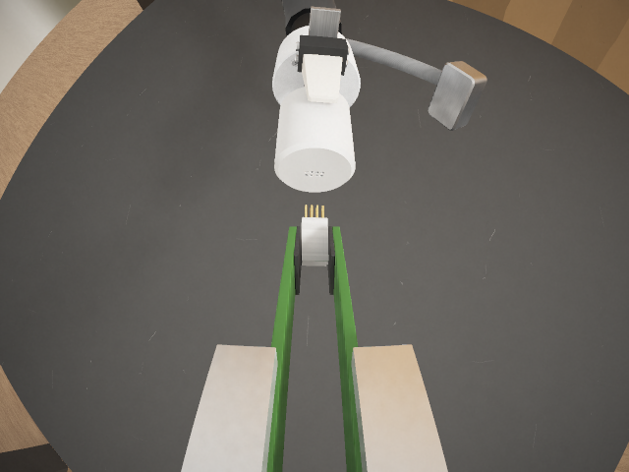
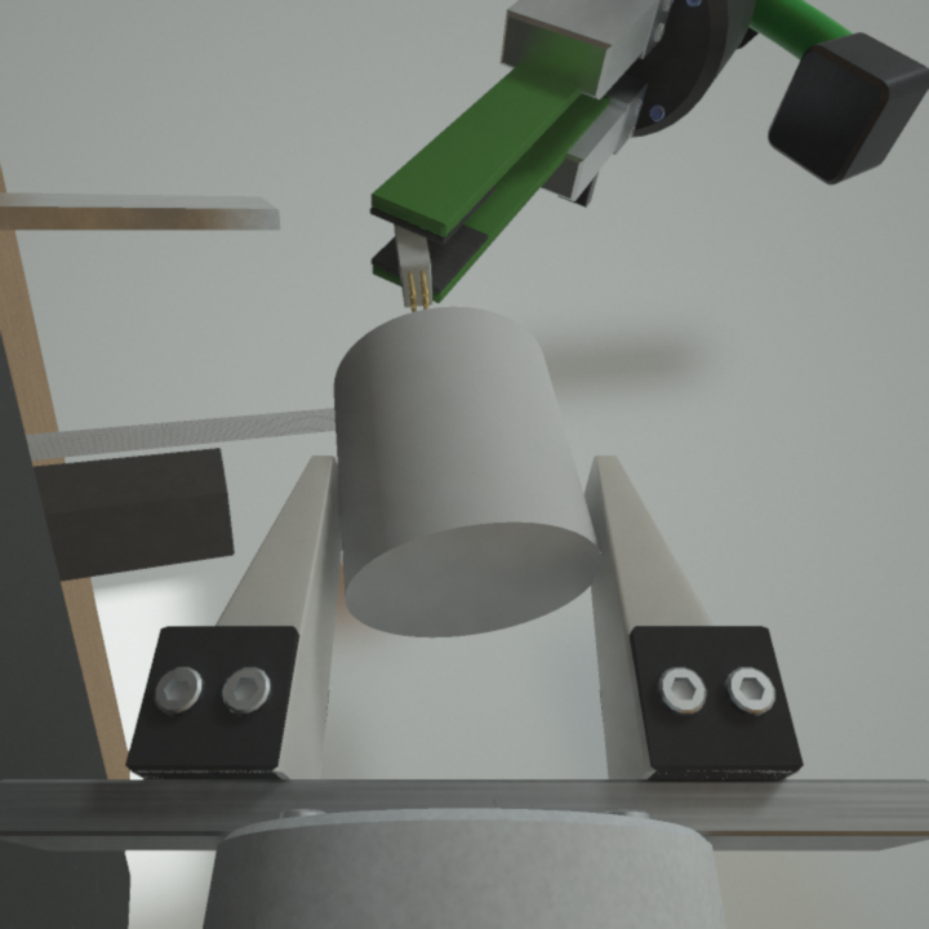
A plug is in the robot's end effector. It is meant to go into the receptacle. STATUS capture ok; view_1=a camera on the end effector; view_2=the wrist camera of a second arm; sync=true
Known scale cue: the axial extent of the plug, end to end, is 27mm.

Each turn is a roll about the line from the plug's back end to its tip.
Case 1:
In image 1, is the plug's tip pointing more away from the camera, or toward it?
away

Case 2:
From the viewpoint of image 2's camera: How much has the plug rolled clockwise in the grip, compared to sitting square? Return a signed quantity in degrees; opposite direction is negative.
-5
